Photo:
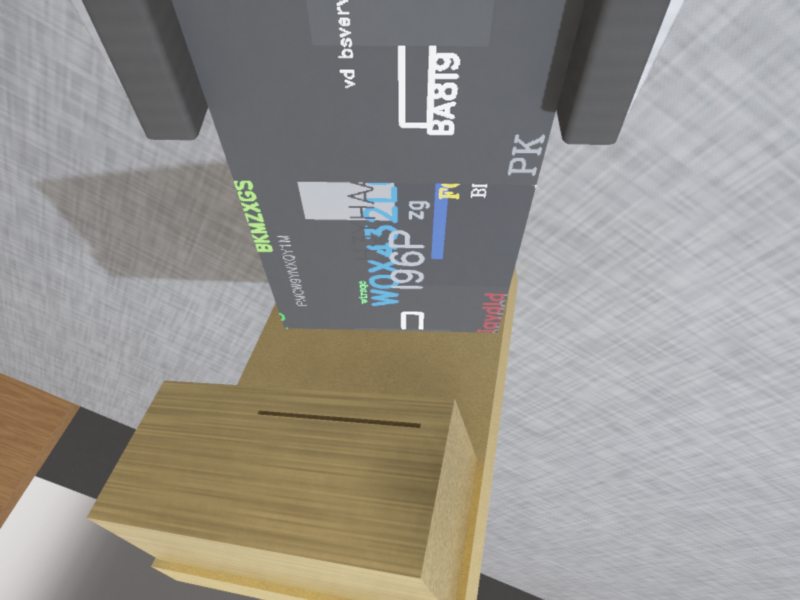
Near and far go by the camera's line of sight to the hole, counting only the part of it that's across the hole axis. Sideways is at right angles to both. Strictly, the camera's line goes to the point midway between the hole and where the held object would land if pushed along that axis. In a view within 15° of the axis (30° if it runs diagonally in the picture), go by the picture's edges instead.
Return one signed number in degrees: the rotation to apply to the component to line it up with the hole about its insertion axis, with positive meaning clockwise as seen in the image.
11
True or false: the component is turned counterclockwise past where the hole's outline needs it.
True
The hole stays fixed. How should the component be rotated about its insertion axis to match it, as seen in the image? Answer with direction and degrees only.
clockwise 11 degrees
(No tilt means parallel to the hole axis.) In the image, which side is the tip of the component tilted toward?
Left
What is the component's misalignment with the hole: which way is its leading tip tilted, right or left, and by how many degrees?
Left, 9 degrees
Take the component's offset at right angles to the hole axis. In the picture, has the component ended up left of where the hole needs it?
No
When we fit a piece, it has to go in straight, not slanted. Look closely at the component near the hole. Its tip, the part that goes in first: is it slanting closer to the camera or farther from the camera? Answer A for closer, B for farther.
B
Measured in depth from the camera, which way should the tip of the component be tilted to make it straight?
Toward the camera
